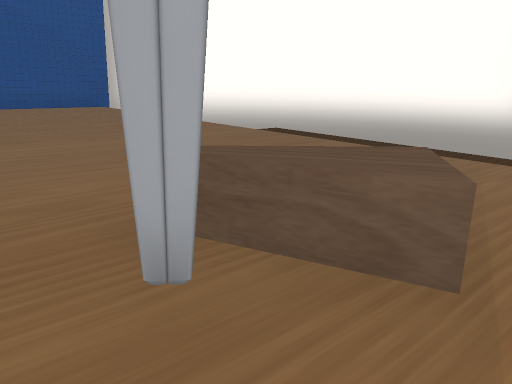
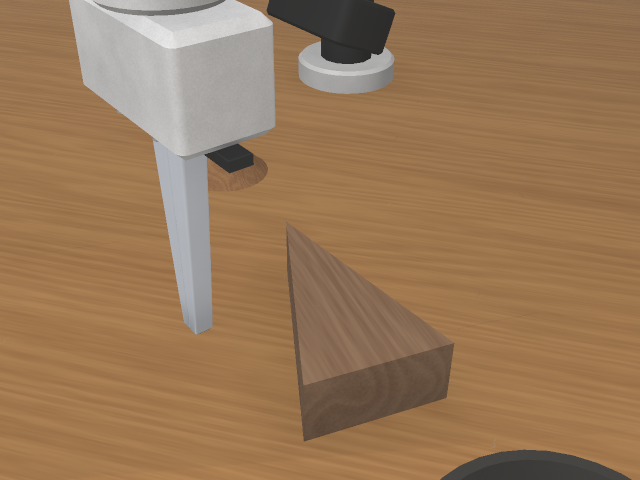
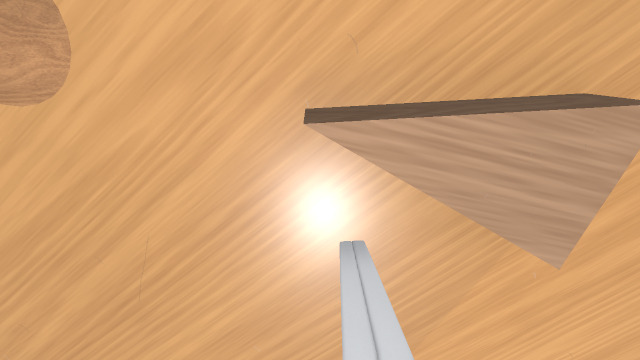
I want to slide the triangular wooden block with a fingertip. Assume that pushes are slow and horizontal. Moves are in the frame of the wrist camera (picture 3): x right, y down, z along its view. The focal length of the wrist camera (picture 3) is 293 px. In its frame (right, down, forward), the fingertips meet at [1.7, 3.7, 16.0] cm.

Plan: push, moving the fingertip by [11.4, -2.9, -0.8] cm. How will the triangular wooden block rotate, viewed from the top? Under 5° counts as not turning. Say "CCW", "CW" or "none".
CCW

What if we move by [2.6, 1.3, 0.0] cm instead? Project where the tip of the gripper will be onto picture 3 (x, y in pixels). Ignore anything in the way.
[398, 271]

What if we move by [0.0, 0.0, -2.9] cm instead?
[358, 262]

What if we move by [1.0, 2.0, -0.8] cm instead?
[372, 289]

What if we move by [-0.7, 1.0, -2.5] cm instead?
[341, 282]
